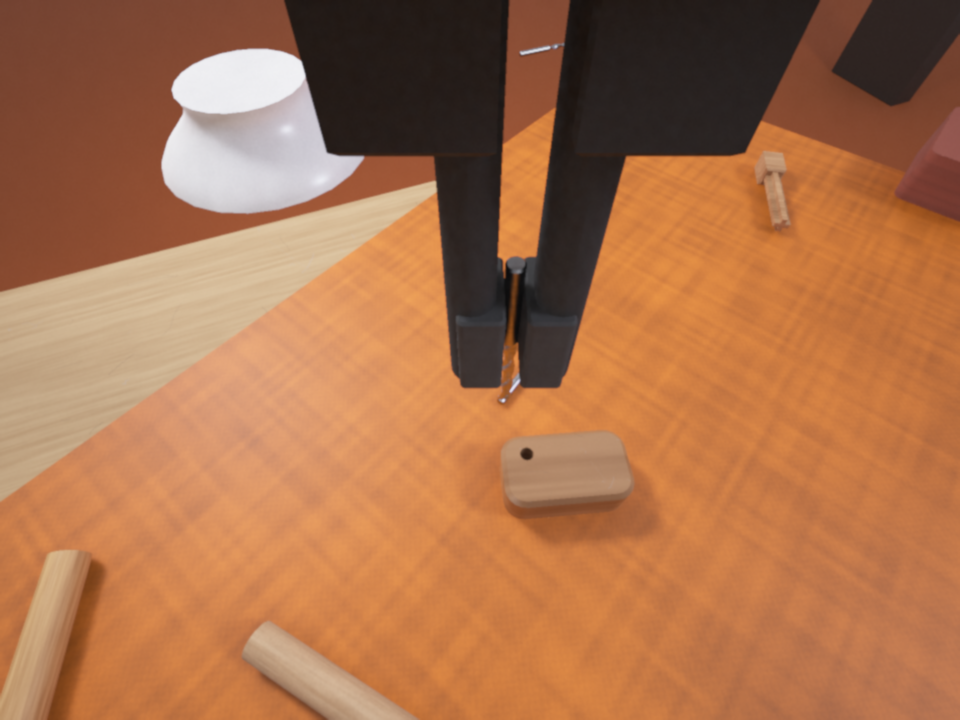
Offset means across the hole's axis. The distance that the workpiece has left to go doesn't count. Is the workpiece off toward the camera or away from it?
toward
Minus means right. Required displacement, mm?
-9.1 mm
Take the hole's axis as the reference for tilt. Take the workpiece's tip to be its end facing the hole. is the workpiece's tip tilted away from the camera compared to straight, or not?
yes
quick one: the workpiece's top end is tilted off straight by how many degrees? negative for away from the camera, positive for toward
+6°
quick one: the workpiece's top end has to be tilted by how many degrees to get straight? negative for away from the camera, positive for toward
-6°
